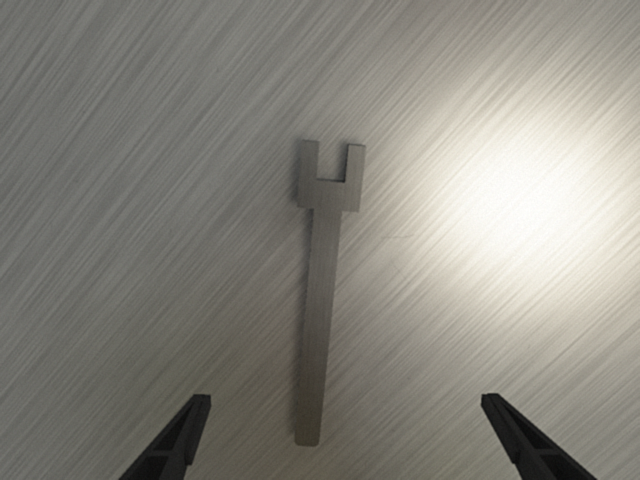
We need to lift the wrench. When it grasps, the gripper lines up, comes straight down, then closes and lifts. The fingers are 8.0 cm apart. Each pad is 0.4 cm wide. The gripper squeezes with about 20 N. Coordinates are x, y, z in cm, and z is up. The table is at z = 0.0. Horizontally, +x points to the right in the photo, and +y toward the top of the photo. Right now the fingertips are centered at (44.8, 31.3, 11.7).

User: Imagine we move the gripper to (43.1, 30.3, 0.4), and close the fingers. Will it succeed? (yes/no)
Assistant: yes

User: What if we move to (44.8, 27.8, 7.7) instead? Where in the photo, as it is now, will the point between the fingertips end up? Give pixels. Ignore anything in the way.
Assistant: (338, 418)

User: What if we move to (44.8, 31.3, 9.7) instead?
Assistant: (342, 365)

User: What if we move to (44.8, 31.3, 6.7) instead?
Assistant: (338, 327)

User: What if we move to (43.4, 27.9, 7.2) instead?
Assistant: (303, 411)
